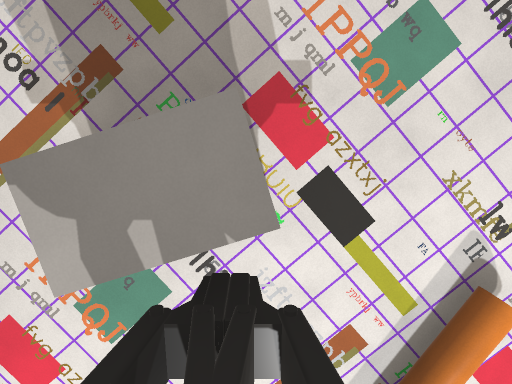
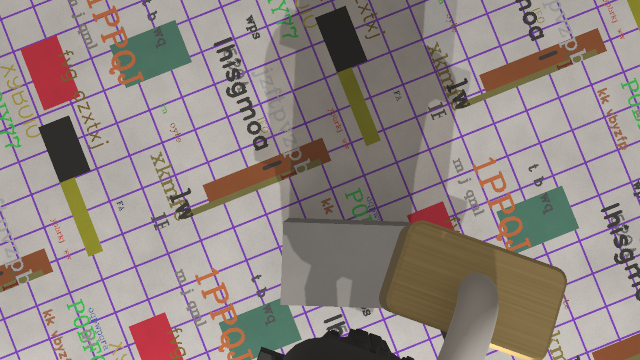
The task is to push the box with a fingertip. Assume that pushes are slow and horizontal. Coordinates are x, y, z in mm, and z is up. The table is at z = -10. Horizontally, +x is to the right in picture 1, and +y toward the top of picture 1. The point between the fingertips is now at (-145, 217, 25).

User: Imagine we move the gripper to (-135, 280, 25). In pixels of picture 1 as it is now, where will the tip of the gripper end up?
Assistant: (253, 146)

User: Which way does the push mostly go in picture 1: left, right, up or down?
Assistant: up

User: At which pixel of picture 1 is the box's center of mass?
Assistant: (169, 185)

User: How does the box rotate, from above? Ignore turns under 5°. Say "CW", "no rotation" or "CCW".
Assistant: CCW

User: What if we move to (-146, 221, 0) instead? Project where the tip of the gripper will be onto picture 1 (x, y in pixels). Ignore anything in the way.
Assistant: (232, 269)

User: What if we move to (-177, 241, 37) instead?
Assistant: (142, 253)

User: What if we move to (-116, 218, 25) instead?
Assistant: (299, 297)

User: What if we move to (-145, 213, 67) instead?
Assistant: (220, 377)

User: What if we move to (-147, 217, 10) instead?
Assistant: (230, 283)
